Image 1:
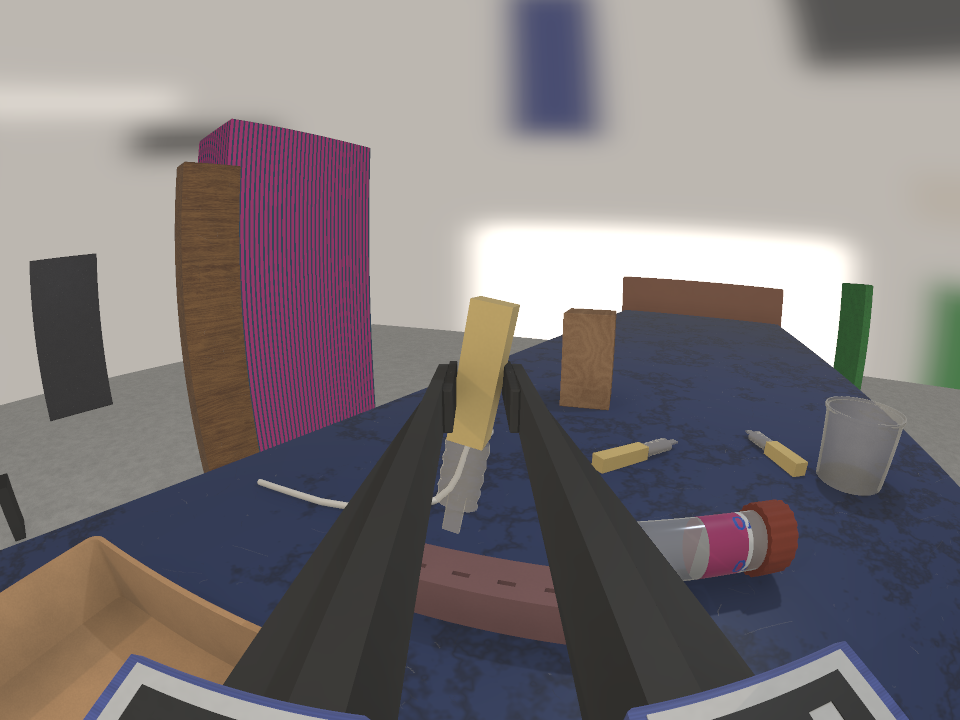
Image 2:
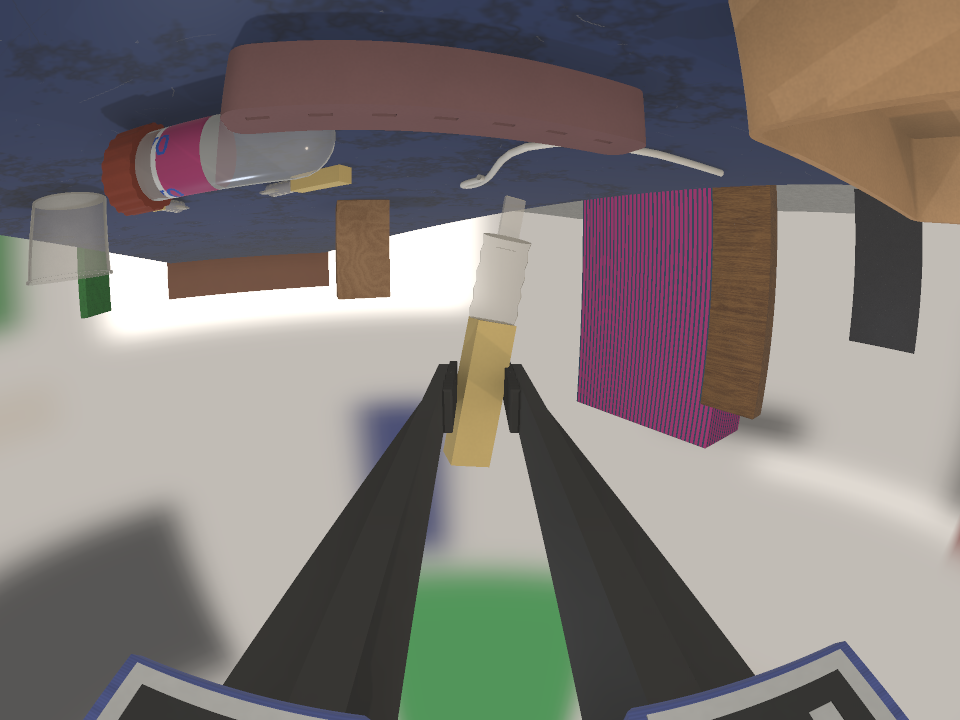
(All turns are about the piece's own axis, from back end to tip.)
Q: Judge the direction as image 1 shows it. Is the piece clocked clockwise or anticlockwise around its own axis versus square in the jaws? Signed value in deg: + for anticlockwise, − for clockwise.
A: -17
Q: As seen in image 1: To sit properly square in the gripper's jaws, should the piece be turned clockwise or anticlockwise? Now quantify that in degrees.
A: anticlockwise, 17°
